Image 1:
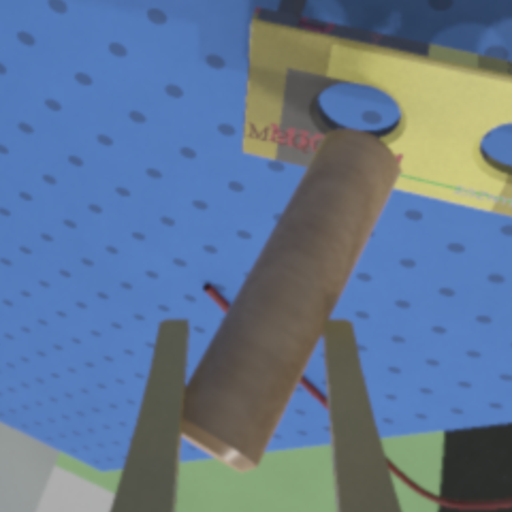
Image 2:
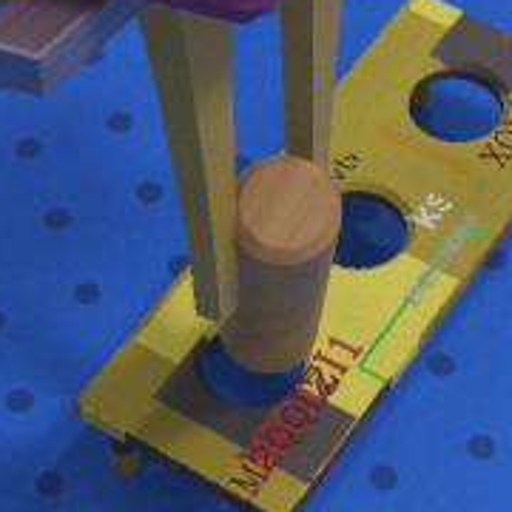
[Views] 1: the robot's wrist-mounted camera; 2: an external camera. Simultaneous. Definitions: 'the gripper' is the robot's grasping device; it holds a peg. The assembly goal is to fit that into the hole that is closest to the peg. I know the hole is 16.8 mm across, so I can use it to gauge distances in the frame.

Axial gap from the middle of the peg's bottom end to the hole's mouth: 6 mm
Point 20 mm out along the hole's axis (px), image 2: (252, 288)
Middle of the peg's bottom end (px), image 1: (365, 148)
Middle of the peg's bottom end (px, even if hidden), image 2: (268, 328)
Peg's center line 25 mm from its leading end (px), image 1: (307, 259)
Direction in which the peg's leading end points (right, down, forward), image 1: [0.48, -0.76, 0.45]
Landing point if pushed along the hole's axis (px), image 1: (370, 123)

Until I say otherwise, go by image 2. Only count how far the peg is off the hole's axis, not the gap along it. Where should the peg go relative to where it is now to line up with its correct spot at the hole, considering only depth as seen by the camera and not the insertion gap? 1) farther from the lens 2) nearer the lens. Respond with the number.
2
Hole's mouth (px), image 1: (357, 117)

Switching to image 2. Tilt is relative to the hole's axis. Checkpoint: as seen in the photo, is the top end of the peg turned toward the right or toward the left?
right
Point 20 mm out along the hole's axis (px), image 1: (339, 199)
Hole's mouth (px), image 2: (252, 359)
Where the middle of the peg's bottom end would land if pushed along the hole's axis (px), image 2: (267, 350)

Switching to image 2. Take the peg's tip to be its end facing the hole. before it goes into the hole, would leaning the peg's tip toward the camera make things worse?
no

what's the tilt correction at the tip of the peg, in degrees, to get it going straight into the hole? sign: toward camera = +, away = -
+18°
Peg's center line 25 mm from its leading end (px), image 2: (274, 282)

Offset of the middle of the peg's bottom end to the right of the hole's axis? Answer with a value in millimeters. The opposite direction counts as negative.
2

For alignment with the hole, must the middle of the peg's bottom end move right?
No

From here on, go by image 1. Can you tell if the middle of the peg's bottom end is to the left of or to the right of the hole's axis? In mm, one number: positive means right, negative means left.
3

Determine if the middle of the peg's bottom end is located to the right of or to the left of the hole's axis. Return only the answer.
Right

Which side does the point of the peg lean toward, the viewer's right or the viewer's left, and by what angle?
The viewer's right, 15°

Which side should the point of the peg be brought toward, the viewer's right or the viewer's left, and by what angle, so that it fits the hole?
The viewer's left, 15°
